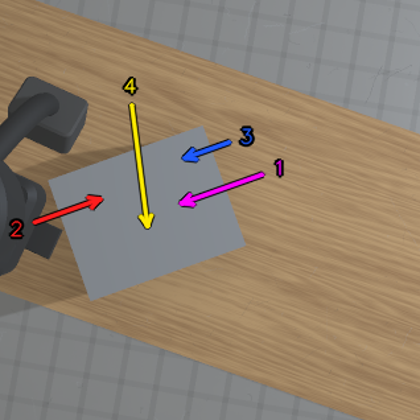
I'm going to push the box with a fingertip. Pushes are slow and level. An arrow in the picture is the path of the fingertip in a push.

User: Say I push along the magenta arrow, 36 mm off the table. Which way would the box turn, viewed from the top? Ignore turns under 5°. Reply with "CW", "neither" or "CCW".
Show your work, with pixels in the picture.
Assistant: The push goes from (262, 174) to (181, 203).
In the picture, it goes mostly left.
The center of mass is at (147, 213).
The push's line passes through the center of mass.
Pushing left, through the center of mass, slides it with almost no turn.
Answer: neither
